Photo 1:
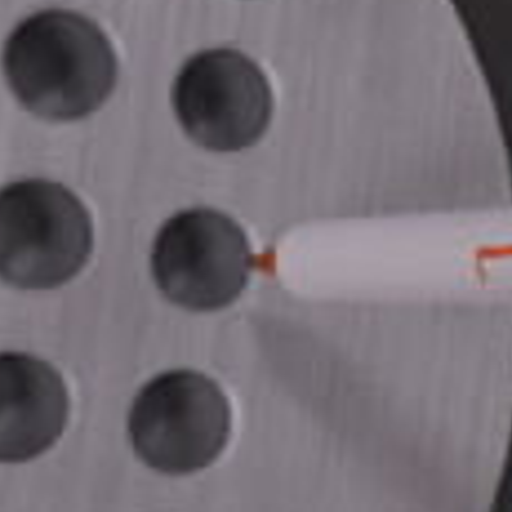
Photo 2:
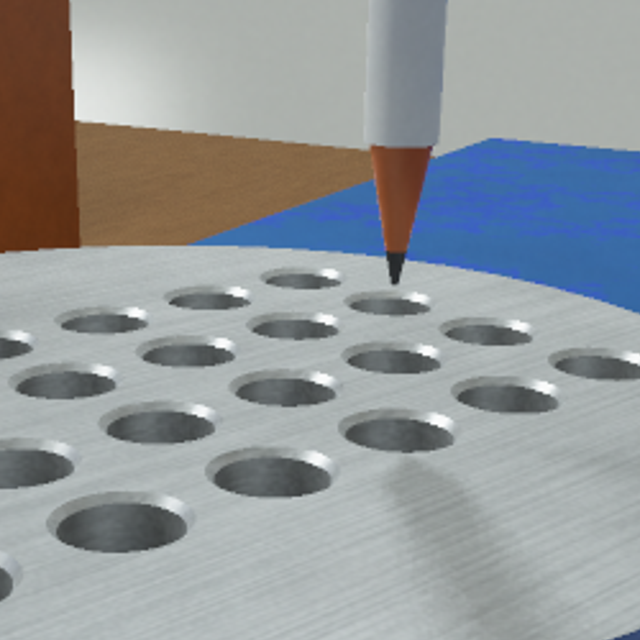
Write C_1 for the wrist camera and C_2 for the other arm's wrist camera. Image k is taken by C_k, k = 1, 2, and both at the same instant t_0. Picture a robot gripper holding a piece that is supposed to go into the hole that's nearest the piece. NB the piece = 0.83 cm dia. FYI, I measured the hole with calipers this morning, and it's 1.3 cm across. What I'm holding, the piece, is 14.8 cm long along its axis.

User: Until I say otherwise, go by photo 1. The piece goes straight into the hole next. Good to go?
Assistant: Yes. It's lined up and straight, so slide it straight in.
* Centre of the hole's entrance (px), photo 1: [206, 259]
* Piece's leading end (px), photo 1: [251, 262]
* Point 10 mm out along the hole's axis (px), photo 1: [237, 258]
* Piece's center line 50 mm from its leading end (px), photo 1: [478, 256]
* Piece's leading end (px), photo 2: [394, 284]
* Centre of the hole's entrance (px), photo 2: [400, 429]
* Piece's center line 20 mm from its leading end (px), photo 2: [403, 104]
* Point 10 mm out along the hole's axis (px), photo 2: [404, 348]
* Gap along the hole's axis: 17.5 mm
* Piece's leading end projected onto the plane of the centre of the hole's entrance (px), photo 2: [387, 427]
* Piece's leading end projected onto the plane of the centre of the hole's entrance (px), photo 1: [195, 263]
